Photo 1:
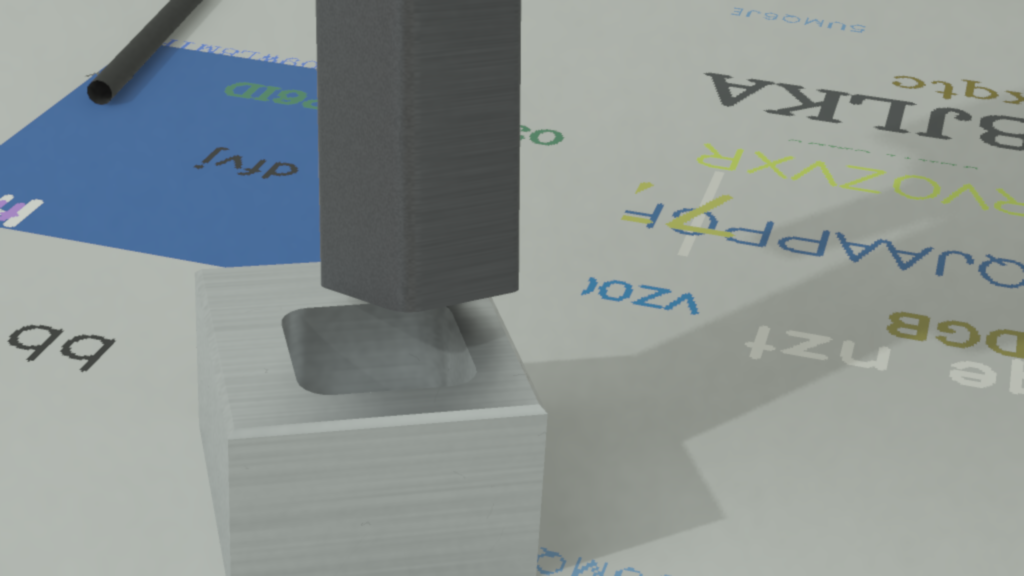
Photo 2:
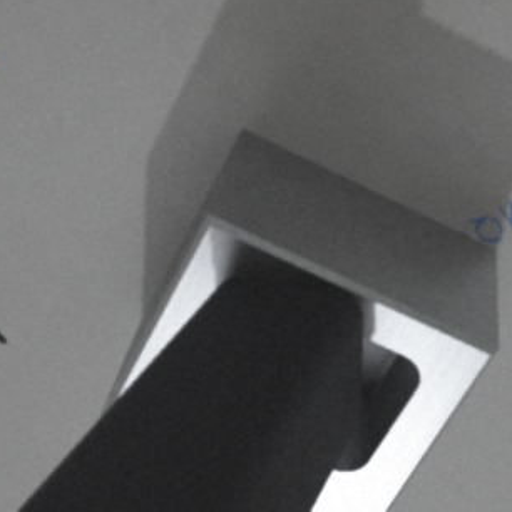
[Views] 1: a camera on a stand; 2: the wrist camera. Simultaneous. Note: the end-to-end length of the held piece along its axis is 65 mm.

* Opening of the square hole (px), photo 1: (377, 345)
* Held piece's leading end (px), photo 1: (419, 286)
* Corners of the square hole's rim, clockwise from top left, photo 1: (277, 309), (445, 298), (482, 383), (301, 397)
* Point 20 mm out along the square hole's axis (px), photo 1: (380, 183)
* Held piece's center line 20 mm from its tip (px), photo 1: (418, 113)
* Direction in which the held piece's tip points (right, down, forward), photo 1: [-0.01, 0.97, 0.25]
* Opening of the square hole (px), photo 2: (320, 393)
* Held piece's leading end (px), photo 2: (288, 355)
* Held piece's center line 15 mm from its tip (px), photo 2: (237, 428)
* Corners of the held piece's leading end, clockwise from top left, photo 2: (217, 274), (364, 297), (360, 435), (217, 408)
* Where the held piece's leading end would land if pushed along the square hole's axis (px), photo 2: (293, 335)
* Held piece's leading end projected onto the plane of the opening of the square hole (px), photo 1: (418, 314)
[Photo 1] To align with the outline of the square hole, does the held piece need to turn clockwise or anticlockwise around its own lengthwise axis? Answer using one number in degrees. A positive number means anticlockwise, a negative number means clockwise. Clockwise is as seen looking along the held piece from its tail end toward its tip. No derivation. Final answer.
-26
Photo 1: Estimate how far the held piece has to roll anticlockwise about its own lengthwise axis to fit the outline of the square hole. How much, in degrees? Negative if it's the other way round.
-26
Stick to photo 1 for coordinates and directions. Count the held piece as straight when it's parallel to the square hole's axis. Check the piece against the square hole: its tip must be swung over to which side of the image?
Left
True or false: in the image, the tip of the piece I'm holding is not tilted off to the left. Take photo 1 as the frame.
True
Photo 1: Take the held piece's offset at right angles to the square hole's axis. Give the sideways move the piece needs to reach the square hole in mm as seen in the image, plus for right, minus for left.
-5 mm
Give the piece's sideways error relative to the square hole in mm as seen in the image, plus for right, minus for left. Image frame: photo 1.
+5 mm
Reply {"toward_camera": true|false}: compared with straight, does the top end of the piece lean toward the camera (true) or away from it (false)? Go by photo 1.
{"toward_camera": false}
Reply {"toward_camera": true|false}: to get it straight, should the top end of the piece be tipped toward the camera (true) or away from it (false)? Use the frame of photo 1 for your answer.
{"toward_camera": true}
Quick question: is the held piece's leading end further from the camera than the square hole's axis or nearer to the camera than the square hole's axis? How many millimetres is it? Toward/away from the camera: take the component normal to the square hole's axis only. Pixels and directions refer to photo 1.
8 mm further
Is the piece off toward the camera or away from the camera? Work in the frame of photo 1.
away from the camera
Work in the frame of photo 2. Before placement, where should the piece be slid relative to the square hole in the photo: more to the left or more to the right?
It should be slid more to the right.
